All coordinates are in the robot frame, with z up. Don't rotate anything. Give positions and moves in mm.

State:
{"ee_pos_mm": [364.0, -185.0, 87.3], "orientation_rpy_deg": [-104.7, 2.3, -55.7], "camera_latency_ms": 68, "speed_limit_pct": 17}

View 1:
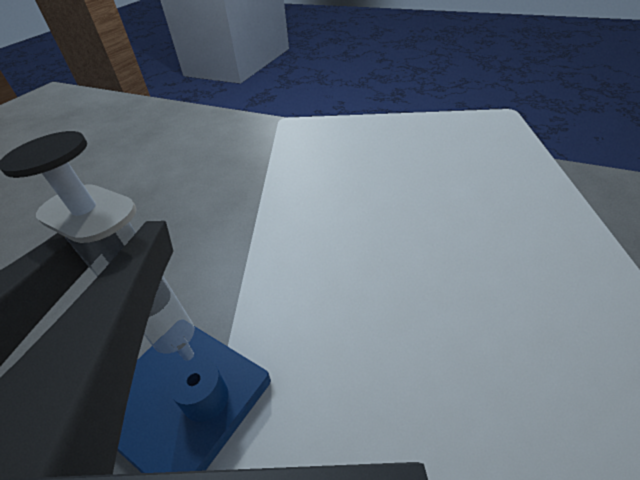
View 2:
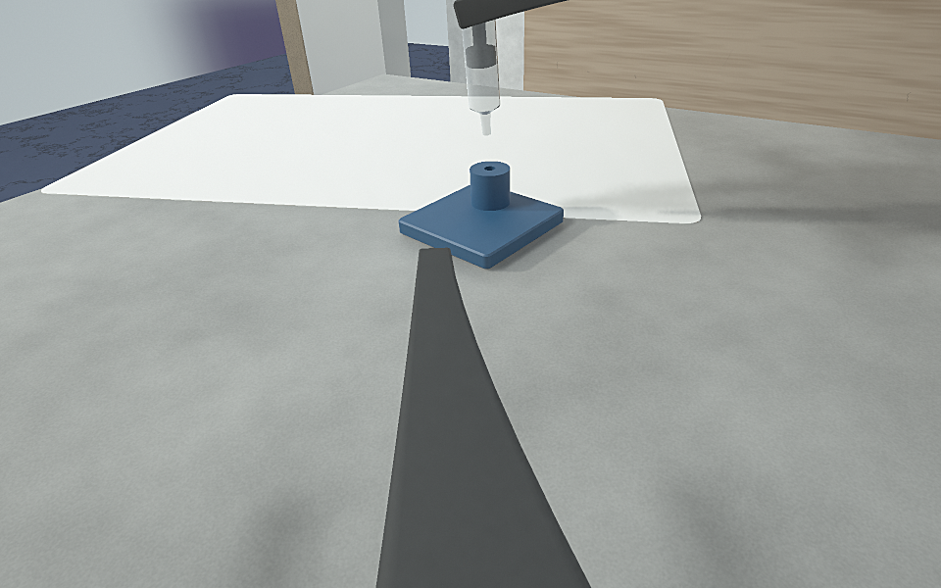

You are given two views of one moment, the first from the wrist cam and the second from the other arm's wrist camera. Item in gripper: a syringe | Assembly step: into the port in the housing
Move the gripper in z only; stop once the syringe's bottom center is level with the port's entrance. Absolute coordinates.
[364.0, -185.0, 72.4]

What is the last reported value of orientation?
[-104.7, 2.3, -55.7]
